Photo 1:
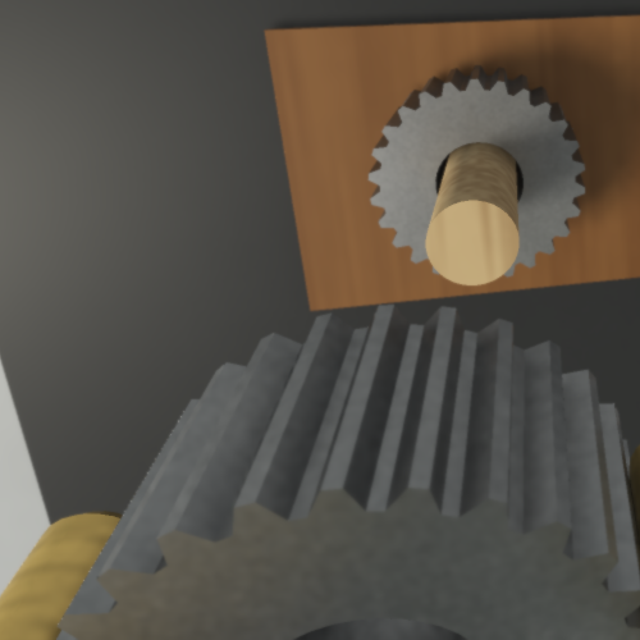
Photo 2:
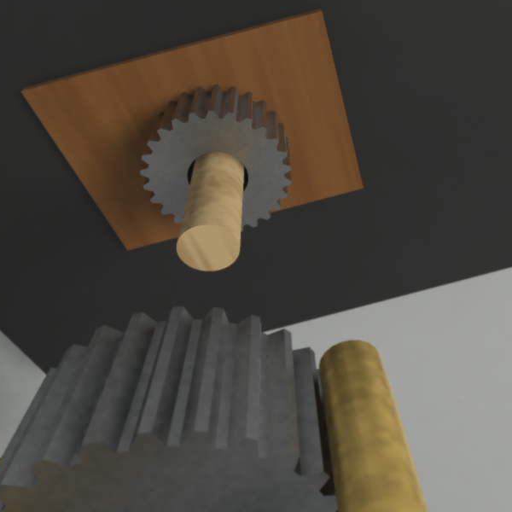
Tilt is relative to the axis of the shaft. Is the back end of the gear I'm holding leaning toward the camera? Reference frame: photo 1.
No.

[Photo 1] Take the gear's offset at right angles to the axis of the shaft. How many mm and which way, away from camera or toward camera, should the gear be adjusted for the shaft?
5.1 mm toward the camera.

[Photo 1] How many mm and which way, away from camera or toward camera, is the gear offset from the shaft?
5.1 mm away from the camera.

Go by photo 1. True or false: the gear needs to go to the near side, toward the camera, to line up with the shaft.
True

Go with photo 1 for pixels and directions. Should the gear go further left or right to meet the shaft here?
right

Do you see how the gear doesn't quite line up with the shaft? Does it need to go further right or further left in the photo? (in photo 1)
It needs to go further right.
